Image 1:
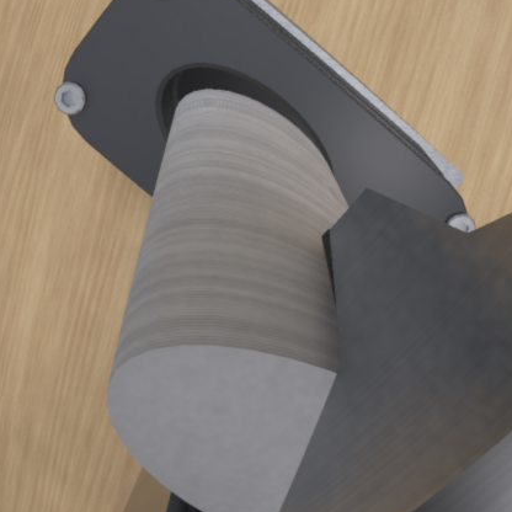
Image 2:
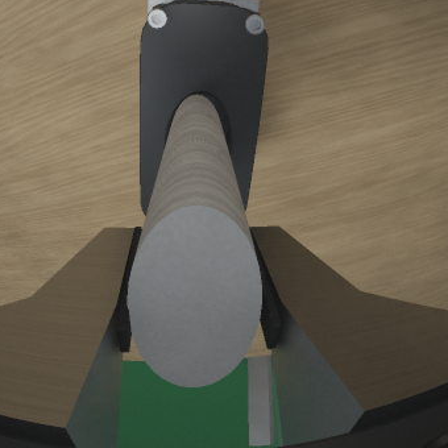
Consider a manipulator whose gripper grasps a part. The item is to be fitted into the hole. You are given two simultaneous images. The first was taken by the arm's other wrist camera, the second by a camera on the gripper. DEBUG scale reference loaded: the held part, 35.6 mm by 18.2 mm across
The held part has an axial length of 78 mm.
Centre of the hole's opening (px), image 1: (245, 145)
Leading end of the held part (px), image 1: (256, 157)
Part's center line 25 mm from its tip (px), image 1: (266, 209)
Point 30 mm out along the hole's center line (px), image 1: (229, 191)
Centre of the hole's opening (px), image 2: (198, 147)
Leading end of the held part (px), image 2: (195, 146)
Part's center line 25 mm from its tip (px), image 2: (195, 174)
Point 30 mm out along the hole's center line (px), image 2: (199, 194)
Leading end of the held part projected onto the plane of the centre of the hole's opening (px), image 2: (195, 140)
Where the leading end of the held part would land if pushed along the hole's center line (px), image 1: (258, 150)

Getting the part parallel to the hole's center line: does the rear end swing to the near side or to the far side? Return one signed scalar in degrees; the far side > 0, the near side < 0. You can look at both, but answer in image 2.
+8.0

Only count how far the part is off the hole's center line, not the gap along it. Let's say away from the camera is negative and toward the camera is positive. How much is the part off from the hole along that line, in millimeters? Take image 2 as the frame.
+3 mm

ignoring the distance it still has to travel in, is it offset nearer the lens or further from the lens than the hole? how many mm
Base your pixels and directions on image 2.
nearer the lens, 3 mm

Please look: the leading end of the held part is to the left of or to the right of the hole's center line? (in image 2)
Left

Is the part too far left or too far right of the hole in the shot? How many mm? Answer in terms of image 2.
Left, 1 mm

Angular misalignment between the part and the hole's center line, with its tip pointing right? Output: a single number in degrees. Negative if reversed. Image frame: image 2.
+0.3

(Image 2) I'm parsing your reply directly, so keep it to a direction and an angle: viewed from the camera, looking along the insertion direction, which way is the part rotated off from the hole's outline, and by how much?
counterclockwise 2.2°

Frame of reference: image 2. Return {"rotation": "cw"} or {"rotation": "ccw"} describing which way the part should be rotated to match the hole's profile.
{"rotation": "cw"}
